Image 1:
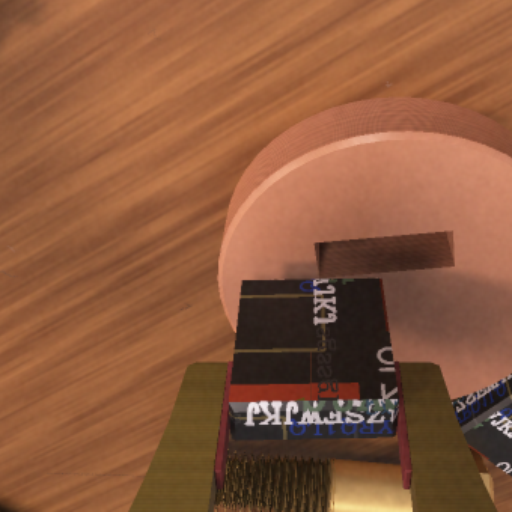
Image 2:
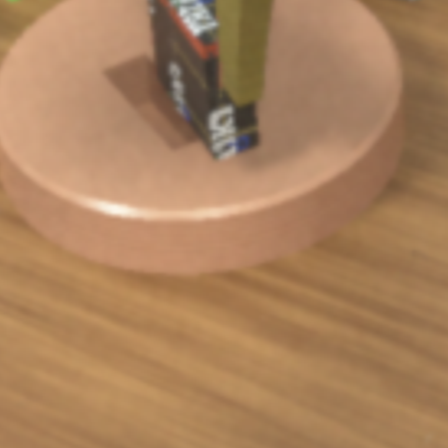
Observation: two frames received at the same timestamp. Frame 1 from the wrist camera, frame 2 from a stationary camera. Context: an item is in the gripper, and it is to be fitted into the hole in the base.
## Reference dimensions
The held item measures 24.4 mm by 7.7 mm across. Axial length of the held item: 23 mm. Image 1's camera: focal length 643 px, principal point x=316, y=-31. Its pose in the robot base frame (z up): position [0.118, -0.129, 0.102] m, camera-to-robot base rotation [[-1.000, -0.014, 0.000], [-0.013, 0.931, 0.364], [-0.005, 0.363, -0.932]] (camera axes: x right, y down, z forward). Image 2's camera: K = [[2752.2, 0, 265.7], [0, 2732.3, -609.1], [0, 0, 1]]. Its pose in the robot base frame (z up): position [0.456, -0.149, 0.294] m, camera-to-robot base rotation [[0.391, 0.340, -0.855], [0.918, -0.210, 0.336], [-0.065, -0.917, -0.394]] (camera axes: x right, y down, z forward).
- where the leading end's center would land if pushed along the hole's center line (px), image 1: x=312, y=269
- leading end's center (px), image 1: x=312, y=291
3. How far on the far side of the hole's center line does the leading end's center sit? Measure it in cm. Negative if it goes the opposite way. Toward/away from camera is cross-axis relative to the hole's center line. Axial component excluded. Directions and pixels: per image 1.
0.3
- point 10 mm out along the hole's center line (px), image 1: x=390, y=300
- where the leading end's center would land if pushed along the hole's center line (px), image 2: x=210, y=140
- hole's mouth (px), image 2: x=158, y=101
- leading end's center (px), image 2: x=207, y=114
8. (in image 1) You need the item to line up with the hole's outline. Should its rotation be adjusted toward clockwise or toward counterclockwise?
It should be adjusted toward counterclockwise.
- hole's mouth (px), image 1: x=384, y=254
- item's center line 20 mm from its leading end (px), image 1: x=313, y=403
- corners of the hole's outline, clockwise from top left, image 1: x=313, y=242, x=453, y=230, x=454, y=266, x=319, y=278
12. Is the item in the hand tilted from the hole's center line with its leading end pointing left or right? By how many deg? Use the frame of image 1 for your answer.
left, 1 degree
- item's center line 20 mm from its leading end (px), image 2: x=196, y=10
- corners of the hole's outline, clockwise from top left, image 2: x=100, y=71, x=145, y=53, x=219, y=131, x=173, y=151
